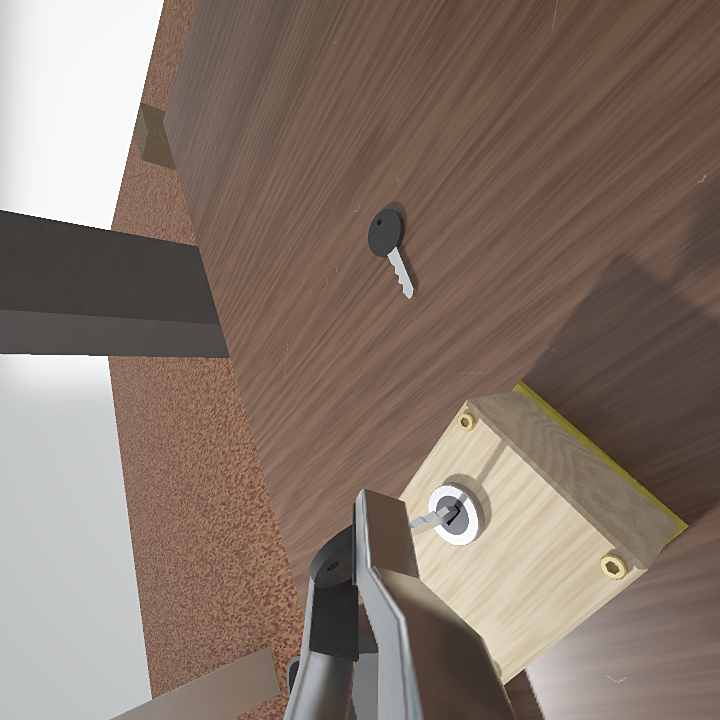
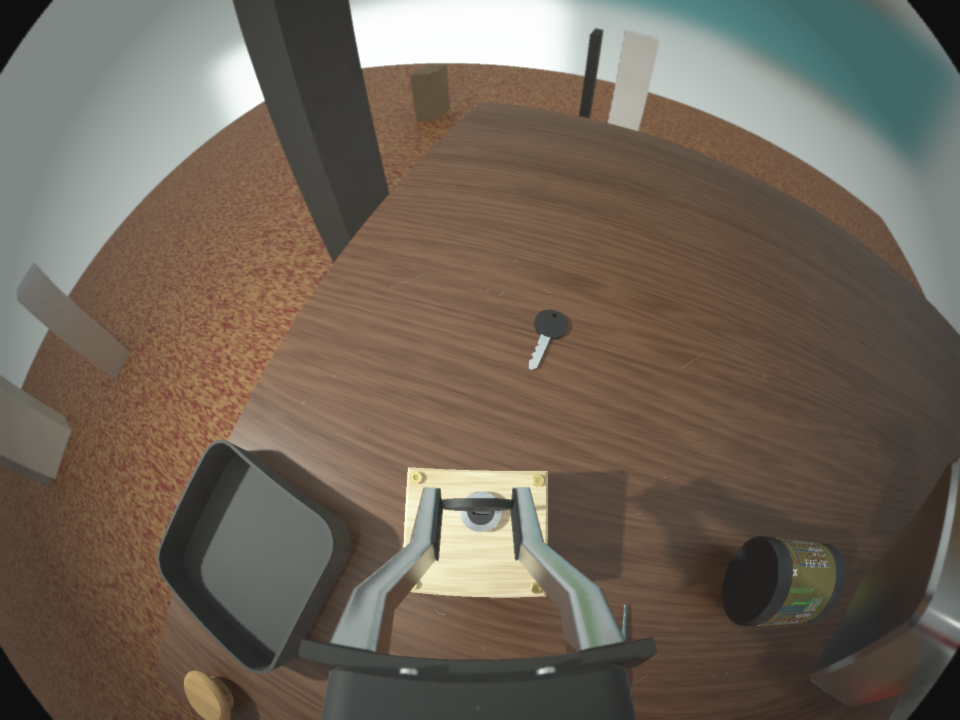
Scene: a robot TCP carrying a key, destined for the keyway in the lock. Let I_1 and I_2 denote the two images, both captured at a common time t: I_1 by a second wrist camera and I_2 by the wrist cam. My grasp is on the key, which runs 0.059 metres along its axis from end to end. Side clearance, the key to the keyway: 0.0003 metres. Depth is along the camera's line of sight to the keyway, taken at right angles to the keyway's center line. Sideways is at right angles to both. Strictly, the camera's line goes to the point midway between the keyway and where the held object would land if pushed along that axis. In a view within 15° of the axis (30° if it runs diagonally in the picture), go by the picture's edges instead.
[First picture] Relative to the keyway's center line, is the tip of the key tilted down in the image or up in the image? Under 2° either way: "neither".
down
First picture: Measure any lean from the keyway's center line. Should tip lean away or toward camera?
away
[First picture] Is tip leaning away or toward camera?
toward
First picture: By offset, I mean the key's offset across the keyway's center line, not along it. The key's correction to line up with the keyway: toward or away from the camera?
Away
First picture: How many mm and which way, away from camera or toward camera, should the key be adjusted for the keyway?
2.4 mm away from the camera.
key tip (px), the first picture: (454, 510)
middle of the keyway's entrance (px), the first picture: (451, 515)
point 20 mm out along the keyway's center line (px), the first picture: (416, 532)
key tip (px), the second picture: (485, 511)
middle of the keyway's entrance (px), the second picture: (480, 511)
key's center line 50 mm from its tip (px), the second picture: (475, 504)
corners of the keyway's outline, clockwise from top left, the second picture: (472, 508), (489, 509), (489, 515), (472, 514)
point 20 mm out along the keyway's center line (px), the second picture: (479, 512)
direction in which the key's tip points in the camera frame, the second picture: [0.09, 0.47, 0.88]
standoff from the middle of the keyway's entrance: 0.3 mm
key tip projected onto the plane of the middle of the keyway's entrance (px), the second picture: (485, 511)
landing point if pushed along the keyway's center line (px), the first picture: (455, 510)
